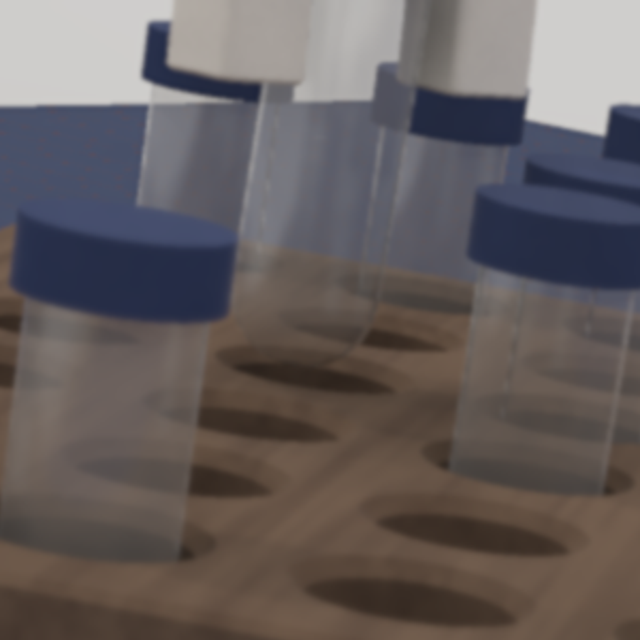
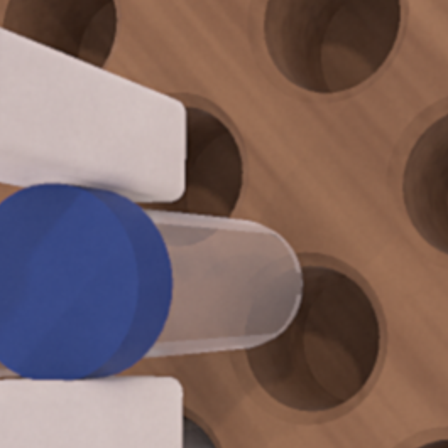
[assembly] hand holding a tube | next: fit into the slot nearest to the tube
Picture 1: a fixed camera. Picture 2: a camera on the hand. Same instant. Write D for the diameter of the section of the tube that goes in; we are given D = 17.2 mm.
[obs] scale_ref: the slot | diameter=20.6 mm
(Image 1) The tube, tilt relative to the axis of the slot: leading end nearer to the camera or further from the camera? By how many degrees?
2° nearer
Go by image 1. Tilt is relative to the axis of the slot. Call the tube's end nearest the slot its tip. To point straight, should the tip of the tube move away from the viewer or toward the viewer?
away
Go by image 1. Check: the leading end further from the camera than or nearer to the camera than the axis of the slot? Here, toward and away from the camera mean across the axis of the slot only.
Nearer
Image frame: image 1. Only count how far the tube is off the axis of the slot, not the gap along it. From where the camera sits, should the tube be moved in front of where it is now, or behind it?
behind
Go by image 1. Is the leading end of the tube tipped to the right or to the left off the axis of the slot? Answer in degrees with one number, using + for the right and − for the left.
-2
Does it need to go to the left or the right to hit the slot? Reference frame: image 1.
right
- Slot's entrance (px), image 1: [315, 369]
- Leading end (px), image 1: [292, 364]
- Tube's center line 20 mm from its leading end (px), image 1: [321, 196]
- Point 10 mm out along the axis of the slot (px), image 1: [327, 287]
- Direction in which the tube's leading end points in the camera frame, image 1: [-0.19, 0.96, 0.22]
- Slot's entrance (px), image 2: [305, 338]
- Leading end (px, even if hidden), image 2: [264, 284]
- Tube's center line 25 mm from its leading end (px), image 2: [180, 284]
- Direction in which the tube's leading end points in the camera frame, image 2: [0.38, -0.04, 0.93]
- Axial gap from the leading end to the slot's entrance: 2.0 mm
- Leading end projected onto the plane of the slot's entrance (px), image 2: [270, 285]
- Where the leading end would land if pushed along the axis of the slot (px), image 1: [290, 380]
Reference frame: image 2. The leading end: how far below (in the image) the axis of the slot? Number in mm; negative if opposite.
-7.2
